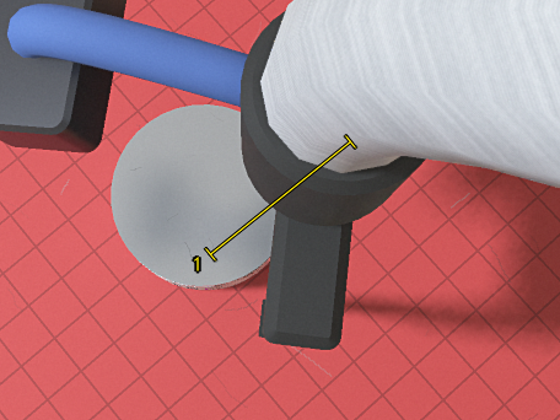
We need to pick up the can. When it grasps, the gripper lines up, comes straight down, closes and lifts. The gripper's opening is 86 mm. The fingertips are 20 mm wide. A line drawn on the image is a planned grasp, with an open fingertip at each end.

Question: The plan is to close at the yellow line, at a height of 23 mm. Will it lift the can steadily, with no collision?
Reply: No.
